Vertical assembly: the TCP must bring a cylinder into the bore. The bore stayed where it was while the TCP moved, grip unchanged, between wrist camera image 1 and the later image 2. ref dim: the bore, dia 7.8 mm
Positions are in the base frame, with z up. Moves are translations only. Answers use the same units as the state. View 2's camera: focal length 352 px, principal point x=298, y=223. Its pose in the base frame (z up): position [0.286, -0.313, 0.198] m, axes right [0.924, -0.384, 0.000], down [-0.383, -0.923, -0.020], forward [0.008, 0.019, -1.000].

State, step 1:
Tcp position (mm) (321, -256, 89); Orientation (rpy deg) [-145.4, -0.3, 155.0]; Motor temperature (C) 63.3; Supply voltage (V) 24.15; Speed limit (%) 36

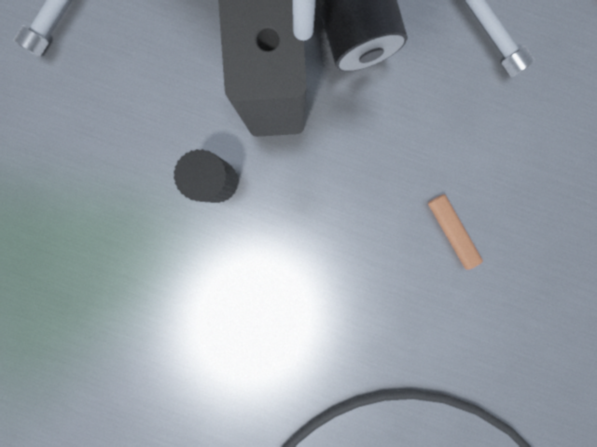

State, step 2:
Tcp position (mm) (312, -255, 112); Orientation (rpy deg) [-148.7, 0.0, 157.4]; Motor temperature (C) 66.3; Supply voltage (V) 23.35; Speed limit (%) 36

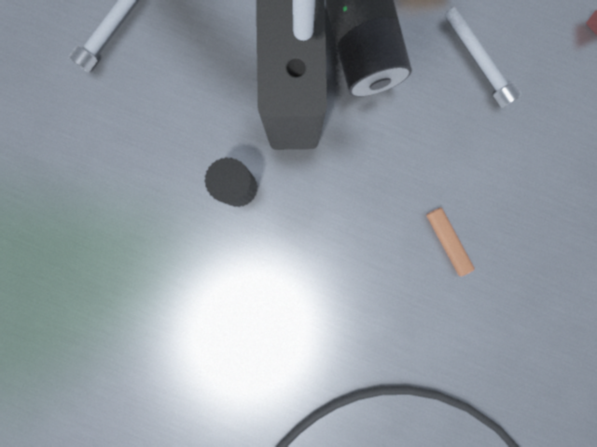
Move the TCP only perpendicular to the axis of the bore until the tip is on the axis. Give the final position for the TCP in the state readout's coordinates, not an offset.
(310, -253, 112)
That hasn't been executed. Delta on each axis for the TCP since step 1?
(-9, 1, 23)
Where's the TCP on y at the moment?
-255 mm
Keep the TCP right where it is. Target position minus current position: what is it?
(0, 0, 0)
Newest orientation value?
[-148.7, 0.0, 157.4]
